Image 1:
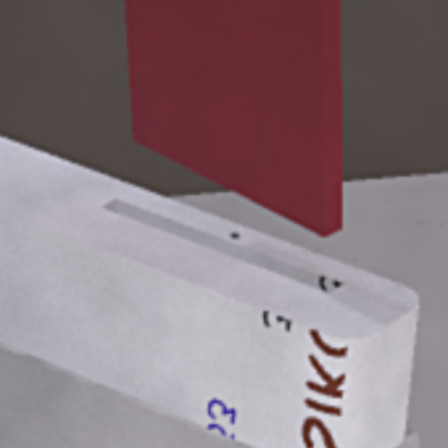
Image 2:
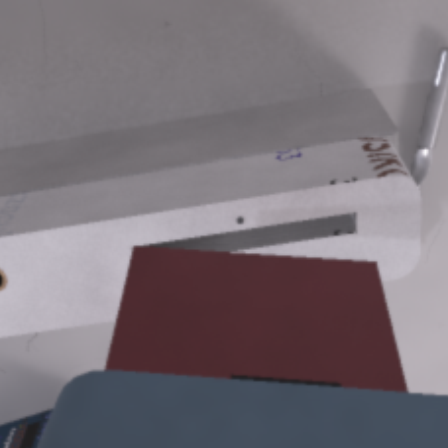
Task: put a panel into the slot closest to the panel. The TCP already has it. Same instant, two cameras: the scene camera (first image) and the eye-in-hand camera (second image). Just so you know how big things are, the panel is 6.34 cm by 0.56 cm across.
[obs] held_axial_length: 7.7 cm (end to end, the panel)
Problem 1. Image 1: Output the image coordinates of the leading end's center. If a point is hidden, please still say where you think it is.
(234, 184)

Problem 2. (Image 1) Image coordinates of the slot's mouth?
(219, 244)

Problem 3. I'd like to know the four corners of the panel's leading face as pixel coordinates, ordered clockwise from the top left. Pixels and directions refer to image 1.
(132, 141), (151, 133), (342, 229), (323, 238)

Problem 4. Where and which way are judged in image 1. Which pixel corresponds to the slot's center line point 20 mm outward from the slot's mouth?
(224, 163)

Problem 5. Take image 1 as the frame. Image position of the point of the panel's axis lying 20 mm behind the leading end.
(231, 101)

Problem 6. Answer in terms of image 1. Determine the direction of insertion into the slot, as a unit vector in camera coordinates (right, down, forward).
[-0.06, 0.82, 0.57]

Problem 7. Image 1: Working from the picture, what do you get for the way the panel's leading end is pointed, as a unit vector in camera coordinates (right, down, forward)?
[0.03, 0.79, 0.61]

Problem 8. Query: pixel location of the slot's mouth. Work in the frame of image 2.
(243, 239)

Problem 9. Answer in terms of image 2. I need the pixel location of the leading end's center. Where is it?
(255, 262)

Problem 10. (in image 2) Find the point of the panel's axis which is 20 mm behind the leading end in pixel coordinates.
(255, 306)

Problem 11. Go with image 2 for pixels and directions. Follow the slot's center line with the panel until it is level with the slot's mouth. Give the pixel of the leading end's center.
(253, 238)

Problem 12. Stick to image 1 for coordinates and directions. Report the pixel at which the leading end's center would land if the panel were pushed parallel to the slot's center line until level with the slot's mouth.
(230, 248)

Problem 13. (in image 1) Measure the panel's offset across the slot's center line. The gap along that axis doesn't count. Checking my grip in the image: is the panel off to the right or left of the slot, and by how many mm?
Right, 2 mm

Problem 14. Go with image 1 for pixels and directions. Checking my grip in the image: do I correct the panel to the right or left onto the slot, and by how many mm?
Left, 2 mm

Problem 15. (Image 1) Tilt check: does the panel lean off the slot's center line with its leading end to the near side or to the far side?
far side

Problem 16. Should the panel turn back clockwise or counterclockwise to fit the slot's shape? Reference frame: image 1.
counterclockwise

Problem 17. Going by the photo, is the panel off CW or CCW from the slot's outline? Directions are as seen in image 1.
It's off 12° CW.

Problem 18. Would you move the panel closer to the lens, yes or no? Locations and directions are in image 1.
No

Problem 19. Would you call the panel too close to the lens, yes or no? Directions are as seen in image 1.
Yes

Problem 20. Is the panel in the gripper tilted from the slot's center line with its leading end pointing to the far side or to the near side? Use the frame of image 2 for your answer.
near side
